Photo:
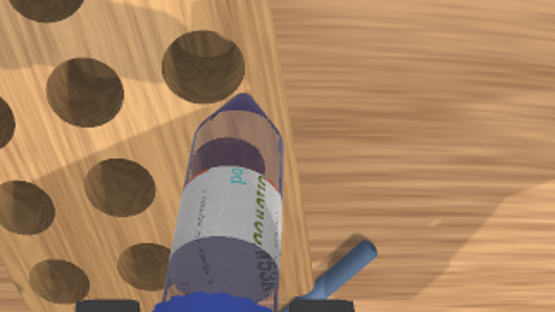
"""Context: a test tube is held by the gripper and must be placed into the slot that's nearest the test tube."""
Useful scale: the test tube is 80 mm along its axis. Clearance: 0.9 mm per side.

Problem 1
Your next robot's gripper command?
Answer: Tilt the test tube's back end 5.0° right and 7.3° toward the camera, pivoting on its tip. Shift the test tube 11 mm left and 2 mm toward the camera. Then push it straight in.
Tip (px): [243, 101]
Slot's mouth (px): [203, 68]
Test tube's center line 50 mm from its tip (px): [227, 240]
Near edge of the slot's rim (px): [202, 30]
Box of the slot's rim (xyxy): [161, 30, 244, 104]
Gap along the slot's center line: 17 mm
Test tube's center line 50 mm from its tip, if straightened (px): [249, 217]
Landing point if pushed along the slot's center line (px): [241, 74]
